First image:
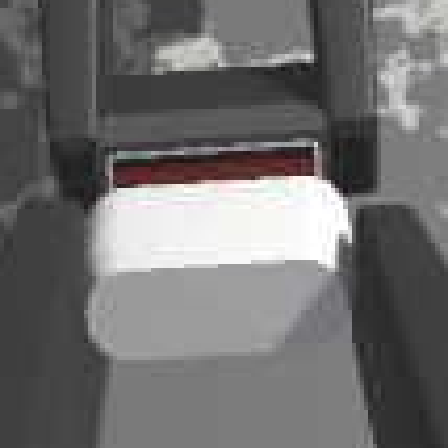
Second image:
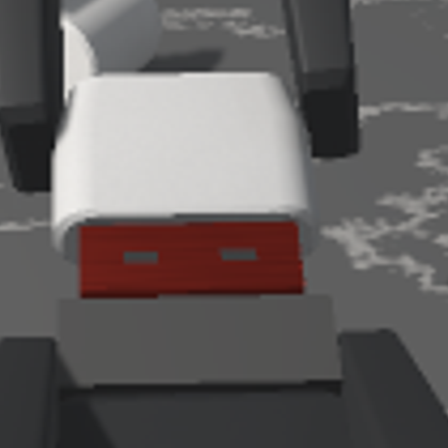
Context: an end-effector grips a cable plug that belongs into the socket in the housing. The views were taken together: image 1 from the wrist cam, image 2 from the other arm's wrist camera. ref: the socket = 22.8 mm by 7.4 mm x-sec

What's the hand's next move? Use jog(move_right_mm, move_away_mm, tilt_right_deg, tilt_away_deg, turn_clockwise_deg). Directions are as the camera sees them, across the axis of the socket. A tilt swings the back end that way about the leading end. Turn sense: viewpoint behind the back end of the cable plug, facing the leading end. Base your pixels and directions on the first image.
jog(-0.2, -0.2, 0, 0, 0)

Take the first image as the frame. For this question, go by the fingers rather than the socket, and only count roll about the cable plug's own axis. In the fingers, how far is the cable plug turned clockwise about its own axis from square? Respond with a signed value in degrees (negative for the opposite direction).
-6
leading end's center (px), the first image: (216, 193)
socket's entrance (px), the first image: (215, 184)
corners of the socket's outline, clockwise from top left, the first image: (111, 158), (314, 144), (319, 209), (117, 223)
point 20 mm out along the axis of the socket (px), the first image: (215, 267)
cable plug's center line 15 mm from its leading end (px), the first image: (216, 256)
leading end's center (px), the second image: (191, 310)
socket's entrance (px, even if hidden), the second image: (194, 329)
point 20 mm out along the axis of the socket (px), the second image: (184, 159)
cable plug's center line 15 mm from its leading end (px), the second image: (184, 182)
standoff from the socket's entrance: 2.2 mm
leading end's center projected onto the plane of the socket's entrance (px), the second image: (192, 330)
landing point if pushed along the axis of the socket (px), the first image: (216, 185)
